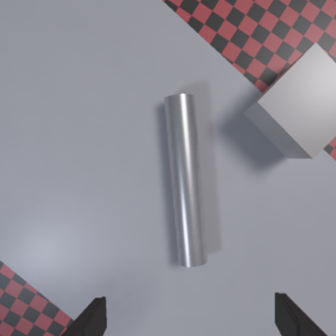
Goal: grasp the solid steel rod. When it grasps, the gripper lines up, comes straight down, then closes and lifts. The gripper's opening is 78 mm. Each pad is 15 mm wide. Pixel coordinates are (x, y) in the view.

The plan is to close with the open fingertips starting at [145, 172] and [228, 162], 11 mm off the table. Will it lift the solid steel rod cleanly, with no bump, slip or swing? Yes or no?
Yes
